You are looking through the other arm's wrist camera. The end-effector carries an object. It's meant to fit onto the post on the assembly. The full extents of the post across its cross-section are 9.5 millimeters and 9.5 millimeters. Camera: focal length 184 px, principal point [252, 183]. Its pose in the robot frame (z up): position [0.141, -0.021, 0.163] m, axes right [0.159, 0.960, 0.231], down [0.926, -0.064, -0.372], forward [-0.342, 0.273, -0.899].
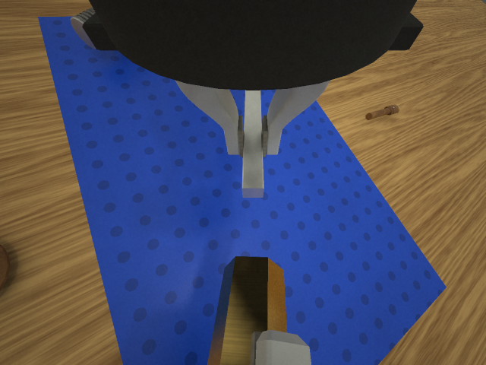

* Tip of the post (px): [252, 193]
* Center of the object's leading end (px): [253, 268]
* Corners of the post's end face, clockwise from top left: [241, 188], [264, 188], [263, 197], [242, 197]
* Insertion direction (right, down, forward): [0.00, -0.87, 0.49]
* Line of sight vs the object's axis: 68°
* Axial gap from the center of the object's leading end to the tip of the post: 30.6 mm
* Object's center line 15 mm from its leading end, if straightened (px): [253, 319]
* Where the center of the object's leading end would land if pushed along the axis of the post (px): [253, 192]

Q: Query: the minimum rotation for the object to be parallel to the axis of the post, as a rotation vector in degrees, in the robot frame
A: [2, 16, 8]

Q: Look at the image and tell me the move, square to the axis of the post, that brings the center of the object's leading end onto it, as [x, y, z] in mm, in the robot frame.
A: [0.1, -0.1, -0.8]

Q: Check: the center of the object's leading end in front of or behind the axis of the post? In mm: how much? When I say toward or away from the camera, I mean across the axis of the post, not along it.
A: 0.7 mm in front

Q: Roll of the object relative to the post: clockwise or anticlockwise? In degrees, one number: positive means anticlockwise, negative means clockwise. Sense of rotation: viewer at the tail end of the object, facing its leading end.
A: +5

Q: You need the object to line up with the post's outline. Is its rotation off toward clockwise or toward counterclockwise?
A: It's off toward counterclockwise.

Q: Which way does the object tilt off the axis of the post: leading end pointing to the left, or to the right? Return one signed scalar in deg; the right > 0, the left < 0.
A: +4

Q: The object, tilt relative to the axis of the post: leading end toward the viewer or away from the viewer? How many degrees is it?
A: 18° away

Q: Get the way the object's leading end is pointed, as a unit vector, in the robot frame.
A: [-0.87, 0.31, -0.39]
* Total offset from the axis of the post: 0.8 mm
